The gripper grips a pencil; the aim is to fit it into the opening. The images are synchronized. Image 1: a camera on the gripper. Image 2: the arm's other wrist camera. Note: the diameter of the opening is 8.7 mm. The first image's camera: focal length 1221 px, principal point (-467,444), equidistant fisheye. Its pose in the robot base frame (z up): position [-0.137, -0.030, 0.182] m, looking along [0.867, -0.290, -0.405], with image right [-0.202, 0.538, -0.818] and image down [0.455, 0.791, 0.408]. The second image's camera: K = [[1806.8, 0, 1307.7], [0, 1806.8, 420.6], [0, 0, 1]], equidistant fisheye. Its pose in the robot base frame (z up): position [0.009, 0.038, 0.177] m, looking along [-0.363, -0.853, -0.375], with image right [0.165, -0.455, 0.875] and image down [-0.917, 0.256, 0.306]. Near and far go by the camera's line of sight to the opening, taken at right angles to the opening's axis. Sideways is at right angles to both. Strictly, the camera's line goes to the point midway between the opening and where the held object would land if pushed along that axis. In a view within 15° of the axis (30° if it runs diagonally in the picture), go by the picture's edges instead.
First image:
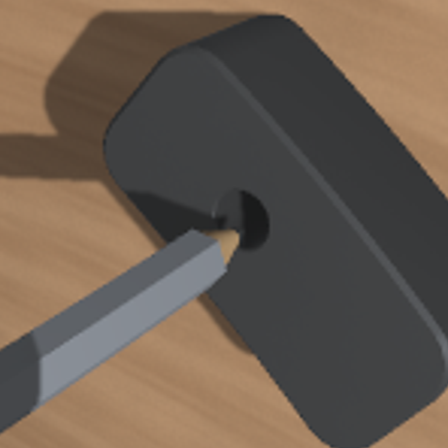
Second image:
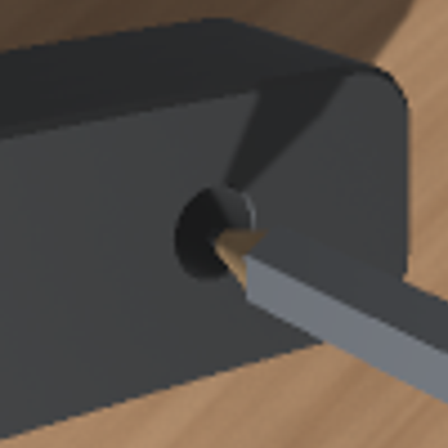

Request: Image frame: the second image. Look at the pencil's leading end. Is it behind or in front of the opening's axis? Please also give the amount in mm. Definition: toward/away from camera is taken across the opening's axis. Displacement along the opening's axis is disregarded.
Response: 1.1 mm in front
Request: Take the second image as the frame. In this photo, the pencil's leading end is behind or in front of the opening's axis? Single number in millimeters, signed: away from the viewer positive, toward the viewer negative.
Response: -1.1
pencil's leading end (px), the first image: (241,230)
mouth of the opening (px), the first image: (240,220)
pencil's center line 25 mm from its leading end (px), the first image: (154,289)
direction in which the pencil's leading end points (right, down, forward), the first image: [0.82, -0.41, 0.40]
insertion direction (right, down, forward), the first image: [0.82, -0.41, 0.40]
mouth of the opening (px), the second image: (215,232)
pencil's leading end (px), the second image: (211,235)
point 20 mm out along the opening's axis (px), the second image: (327,288)
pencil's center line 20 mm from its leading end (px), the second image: (324,291)
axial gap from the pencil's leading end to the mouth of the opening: 1.3 mm
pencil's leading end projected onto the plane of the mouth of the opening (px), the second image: (204,232)
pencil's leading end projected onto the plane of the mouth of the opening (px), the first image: (245,228)
